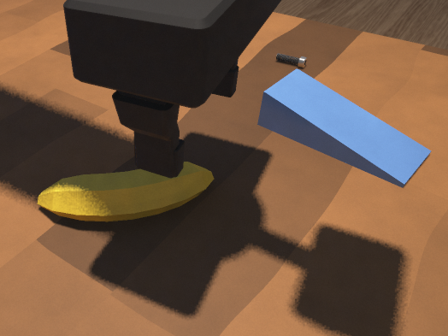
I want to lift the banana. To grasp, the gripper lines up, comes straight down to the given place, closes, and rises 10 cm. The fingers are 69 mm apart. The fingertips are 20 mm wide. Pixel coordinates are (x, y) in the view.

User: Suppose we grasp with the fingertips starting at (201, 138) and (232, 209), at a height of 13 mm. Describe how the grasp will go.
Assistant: It slips out as the fingers close.
